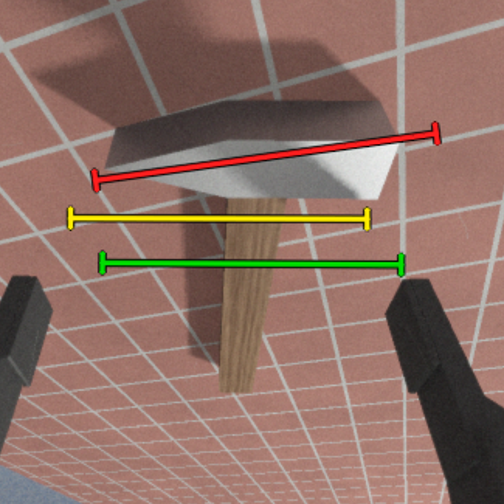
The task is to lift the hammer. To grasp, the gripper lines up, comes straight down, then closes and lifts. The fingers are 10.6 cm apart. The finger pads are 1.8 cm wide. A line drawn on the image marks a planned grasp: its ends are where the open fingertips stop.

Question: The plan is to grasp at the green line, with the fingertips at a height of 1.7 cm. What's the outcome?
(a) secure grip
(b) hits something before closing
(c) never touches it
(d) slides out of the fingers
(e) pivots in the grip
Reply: c
